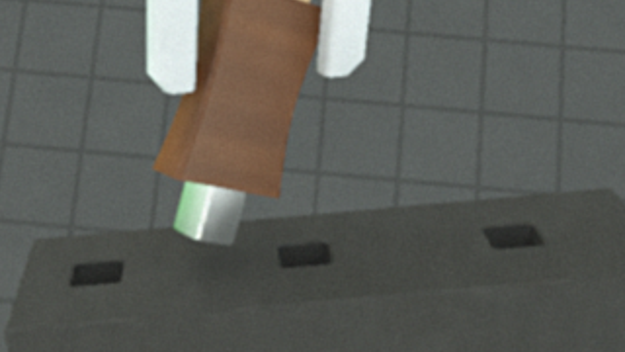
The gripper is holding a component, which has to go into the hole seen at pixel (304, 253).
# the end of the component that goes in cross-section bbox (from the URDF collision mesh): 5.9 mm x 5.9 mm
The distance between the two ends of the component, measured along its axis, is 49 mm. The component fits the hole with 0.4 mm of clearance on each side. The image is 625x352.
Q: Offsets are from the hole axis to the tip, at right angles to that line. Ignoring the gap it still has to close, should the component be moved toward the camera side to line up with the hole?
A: No
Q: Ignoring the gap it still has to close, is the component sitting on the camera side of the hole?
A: Yes
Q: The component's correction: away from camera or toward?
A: Away from the camera.
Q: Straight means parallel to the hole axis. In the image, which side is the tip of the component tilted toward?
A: Left
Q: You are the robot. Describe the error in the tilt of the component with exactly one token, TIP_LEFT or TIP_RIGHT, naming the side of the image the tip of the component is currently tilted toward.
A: TIP_LEFT
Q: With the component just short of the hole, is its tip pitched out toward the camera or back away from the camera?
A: Out toward the camera
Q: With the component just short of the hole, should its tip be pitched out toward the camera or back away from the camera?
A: Back away from the camera
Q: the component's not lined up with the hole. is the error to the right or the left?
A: to the left
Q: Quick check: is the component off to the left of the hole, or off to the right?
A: It's off to the left.
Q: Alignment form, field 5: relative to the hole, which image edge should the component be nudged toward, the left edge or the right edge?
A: Right edge
